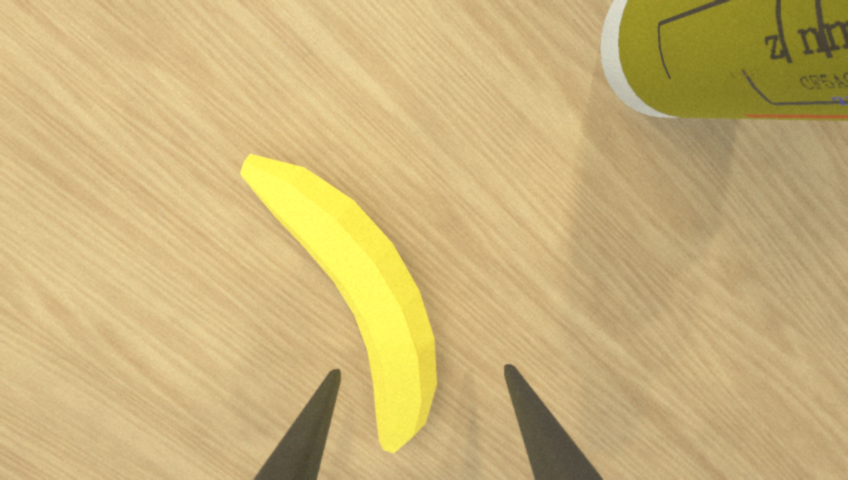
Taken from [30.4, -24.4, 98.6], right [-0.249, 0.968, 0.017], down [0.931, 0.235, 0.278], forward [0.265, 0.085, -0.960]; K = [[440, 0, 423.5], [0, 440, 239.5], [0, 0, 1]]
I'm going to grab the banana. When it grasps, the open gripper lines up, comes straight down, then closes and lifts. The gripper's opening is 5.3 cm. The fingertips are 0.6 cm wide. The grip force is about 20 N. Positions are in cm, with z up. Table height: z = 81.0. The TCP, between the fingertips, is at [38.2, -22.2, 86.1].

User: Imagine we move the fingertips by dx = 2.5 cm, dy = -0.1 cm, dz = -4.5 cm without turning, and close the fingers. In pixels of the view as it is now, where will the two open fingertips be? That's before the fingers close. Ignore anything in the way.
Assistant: [344, 363] and [464, 360]

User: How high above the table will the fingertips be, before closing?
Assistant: 0.6 cm

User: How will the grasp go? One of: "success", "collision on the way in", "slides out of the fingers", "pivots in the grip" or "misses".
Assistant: success

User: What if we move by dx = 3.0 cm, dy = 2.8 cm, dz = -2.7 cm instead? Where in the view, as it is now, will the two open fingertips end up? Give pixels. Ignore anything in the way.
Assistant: [404, 412] and [533, 409]
